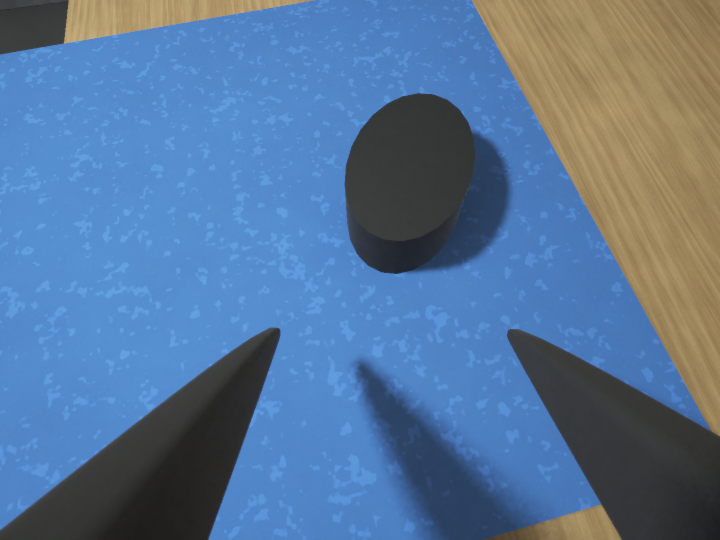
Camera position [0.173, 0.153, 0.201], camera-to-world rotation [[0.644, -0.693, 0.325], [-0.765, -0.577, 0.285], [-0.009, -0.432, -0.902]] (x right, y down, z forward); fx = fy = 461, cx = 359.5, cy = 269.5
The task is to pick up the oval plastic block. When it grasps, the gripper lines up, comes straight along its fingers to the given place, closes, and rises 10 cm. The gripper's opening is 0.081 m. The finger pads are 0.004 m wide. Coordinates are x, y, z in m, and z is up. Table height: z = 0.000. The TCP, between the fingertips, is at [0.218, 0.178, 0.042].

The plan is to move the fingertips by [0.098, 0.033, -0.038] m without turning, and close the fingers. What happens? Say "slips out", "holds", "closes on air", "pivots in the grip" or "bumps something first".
bumps something first
